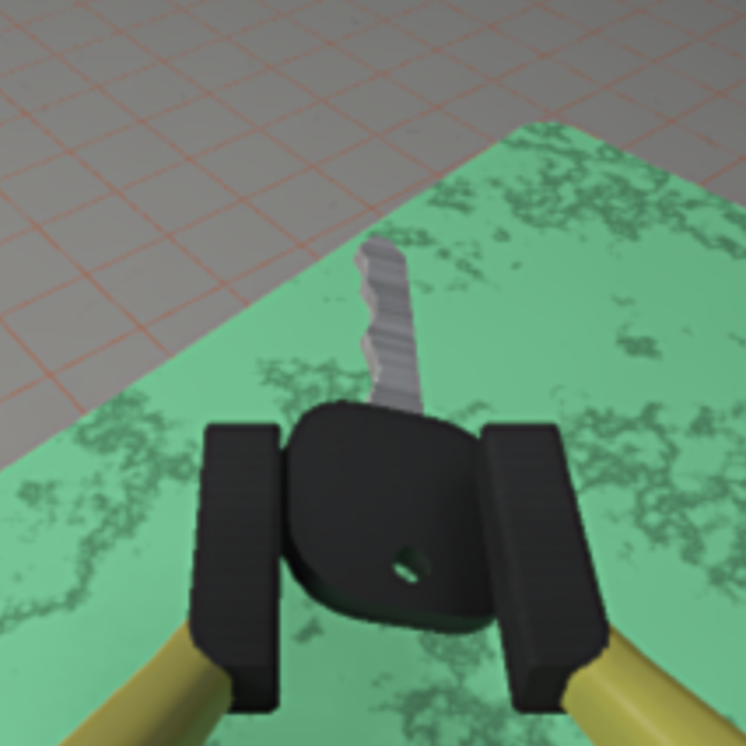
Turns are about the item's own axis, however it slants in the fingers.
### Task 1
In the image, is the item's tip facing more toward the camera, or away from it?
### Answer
away
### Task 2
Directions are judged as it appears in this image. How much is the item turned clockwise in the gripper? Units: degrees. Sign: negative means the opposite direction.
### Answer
17
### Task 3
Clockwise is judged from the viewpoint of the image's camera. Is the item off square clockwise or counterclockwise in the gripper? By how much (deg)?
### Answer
clockwise, 17°
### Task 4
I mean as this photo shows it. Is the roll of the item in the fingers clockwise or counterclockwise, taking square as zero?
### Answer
clockwise
